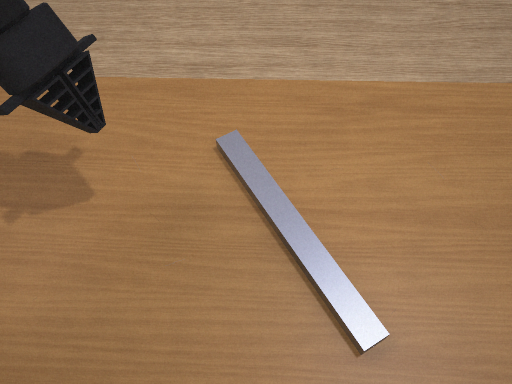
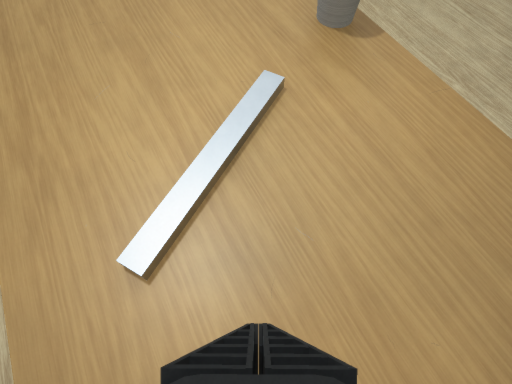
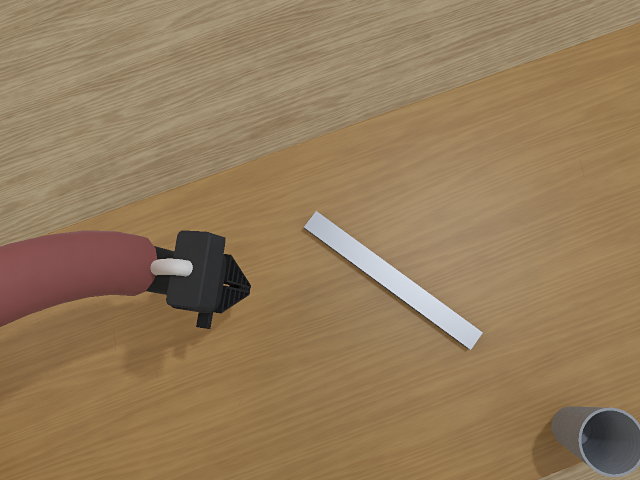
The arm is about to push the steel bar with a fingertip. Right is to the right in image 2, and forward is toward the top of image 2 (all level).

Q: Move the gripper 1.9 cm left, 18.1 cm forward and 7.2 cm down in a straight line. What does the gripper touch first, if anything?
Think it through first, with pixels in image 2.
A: Path of the gripper's tip: (258, 337) to (239, 142)
Height above the table: 10.1 cm to 2.9 cm
Nothing is in the way.
Answer: Nothing
